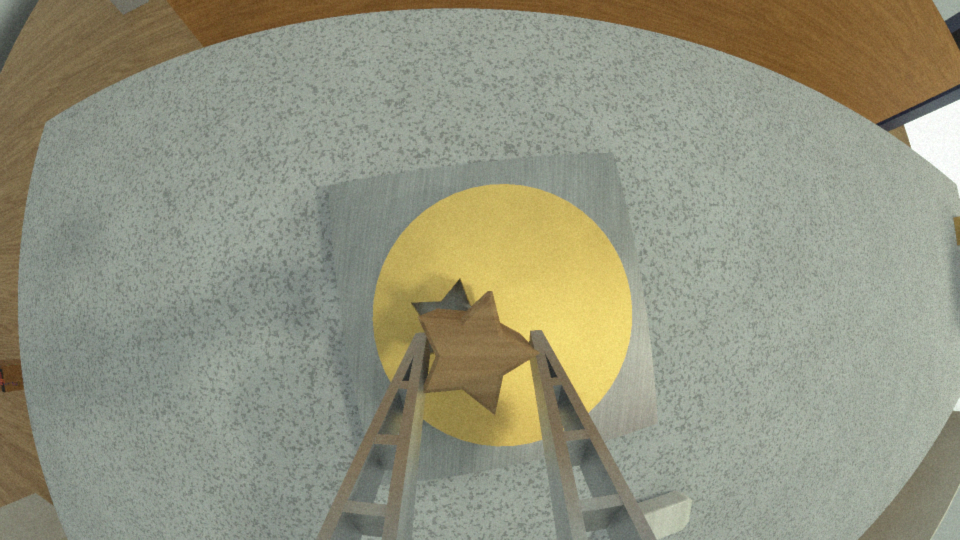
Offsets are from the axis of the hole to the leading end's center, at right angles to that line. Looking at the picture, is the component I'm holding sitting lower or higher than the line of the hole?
lower

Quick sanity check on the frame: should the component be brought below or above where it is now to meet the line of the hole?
Above

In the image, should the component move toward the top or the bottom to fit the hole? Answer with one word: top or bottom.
top

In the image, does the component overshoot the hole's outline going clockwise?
Yes.

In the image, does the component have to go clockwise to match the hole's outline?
No.

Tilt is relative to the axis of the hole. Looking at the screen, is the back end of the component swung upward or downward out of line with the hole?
downward

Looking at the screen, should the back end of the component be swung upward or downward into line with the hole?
upward

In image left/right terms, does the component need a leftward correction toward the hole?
Yes

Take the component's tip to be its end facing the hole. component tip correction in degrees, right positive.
-5
